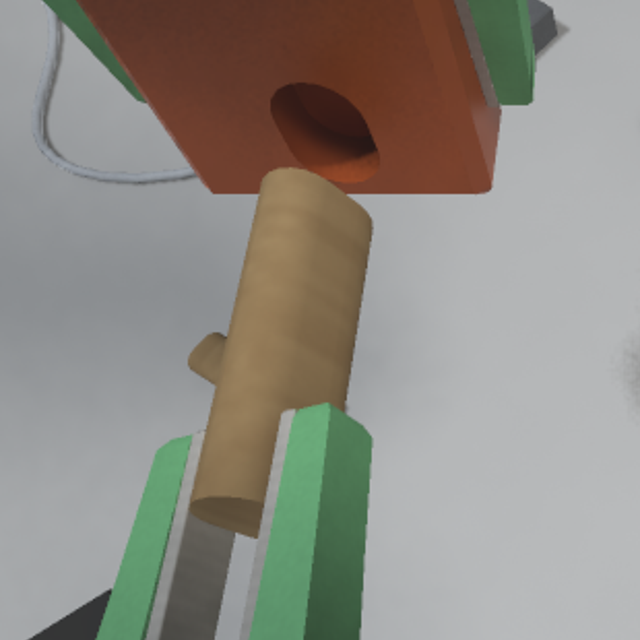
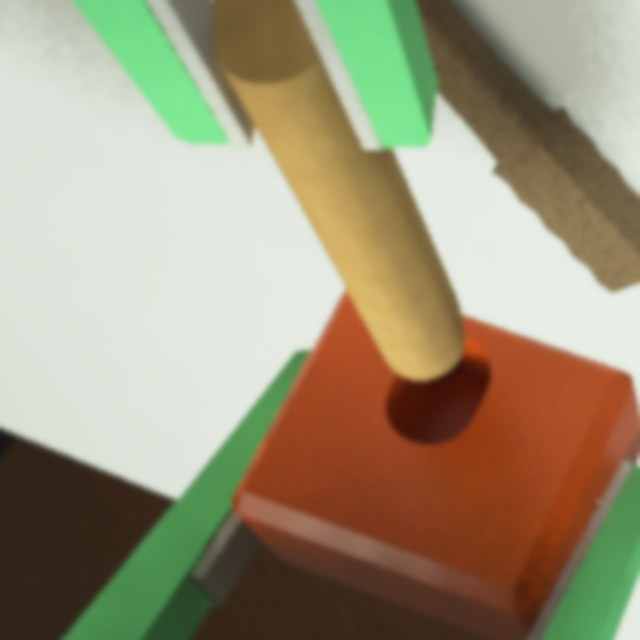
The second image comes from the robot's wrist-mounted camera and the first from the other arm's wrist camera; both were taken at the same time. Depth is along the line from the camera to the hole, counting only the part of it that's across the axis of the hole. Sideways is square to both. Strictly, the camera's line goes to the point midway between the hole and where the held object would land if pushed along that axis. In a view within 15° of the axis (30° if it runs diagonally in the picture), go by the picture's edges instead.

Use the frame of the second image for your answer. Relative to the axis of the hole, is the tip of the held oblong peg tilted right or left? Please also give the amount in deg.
0°
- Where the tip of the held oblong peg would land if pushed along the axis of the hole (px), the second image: (445, 376)
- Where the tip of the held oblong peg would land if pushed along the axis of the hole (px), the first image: (332, 148)
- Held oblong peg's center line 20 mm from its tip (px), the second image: (360, 203)
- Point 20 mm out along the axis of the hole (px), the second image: (385, 285)
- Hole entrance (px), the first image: (327, 136)
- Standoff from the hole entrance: 10 mm
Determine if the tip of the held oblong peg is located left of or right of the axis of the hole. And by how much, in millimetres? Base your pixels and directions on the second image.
Right, 2 mm
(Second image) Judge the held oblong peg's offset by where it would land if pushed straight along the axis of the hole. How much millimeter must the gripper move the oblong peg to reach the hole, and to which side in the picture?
2 mm to the left
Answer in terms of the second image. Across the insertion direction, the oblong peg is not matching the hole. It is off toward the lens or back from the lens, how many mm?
Back from the lens, 1 mm.
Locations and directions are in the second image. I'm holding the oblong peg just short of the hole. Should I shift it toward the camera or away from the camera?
I should shift it toward the camera.
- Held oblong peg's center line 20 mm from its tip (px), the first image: (292, 346)
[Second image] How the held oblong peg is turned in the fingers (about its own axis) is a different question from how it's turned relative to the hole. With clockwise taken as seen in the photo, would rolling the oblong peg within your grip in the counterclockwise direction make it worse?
Yes
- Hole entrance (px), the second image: (438, 389)
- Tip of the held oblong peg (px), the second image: (422, 328)
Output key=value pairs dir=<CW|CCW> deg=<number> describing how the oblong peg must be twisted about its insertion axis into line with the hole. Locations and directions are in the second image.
dir=CW deg=31
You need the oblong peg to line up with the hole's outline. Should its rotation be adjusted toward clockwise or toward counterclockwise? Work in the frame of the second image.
It should be adjusted toward clockwise.
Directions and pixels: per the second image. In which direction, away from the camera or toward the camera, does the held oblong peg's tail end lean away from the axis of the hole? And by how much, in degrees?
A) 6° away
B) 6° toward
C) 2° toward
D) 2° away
D
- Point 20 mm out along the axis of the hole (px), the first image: (296, 263)
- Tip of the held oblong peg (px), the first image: (318, 207)
